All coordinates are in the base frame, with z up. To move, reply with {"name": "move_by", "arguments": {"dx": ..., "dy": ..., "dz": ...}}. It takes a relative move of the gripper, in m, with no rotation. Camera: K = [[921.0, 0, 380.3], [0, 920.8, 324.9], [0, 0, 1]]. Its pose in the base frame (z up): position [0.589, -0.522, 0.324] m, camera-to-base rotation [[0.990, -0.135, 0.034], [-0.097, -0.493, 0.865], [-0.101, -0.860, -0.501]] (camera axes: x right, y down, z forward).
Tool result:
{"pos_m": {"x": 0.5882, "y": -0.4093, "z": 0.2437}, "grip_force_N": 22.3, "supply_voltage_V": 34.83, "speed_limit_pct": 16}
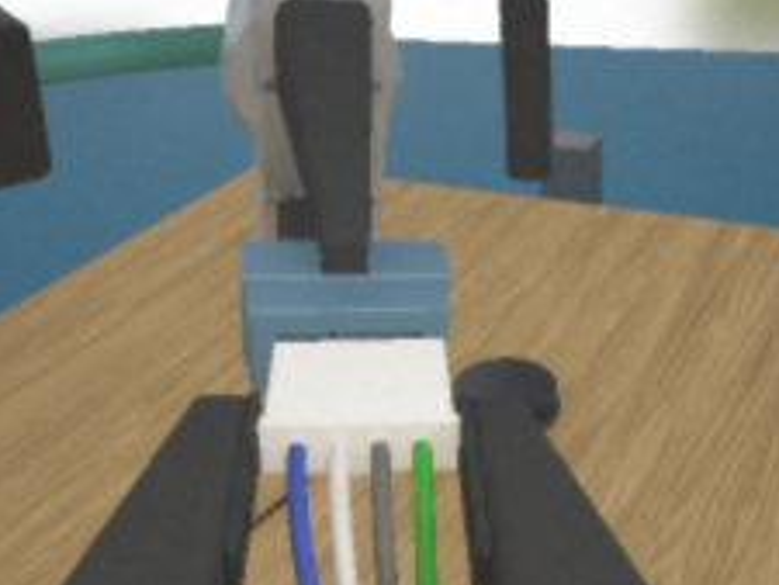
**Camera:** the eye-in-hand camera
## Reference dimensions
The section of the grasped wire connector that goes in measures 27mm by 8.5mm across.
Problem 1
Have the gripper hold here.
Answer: {"name": "move_by", "arguments": {"dx": 0.0000, "dy": 0.0000, "dz": 0.0000}}
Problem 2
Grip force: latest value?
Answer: 22.3 N
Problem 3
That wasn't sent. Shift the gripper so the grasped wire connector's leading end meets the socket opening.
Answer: {"name": "move_by", "arguments": {"dx": -0.0017, "dy": 0.0220, "dz": -0.0115}}
